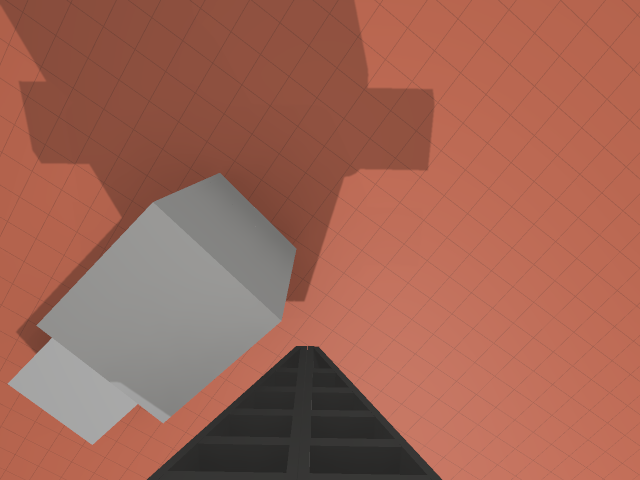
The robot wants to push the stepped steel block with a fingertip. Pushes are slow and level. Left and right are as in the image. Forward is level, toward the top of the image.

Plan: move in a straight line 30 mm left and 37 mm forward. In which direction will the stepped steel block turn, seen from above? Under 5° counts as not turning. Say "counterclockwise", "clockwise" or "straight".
counterclockwise
